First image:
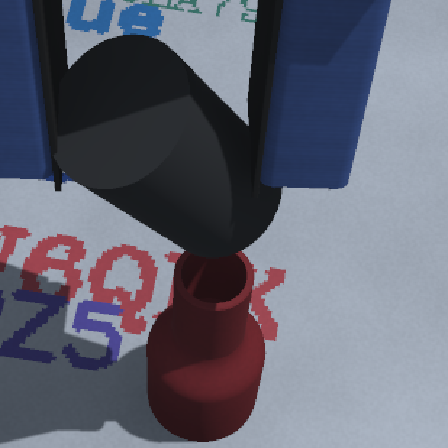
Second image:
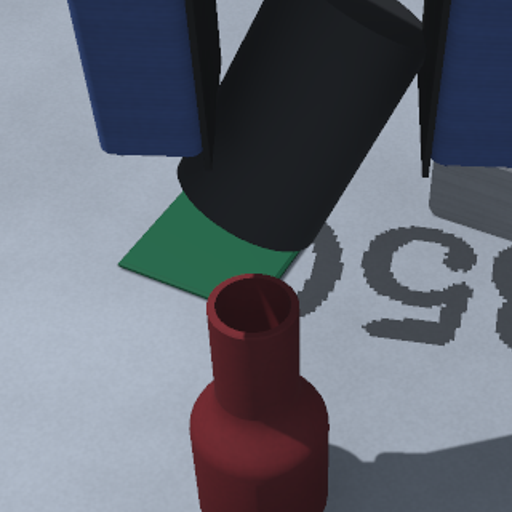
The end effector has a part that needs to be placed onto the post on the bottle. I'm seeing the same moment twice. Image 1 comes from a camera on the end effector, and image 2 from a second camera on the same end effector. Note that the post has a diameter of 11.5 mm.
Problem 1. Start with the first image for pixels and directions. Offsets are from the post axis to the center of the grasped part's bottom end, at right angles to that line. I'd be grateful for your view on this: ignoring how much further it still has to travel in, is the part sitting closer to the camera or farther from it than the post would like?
farther
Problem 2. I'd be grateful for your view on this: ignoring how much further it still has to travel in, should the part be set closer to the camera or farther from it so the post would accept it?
closer
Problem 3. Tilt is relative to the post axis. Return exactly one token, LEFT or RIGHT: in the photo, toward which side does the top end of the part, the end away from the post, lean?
LEFT
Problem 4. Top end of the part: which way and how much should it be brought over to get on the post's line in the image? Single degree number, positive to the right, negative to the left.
26°
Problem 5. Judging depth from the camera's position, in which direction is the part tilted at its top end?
Toward the camera's position
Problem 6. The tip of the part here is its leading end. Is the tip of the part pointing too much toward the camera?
No
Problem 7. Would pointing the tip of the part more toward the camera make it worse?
No
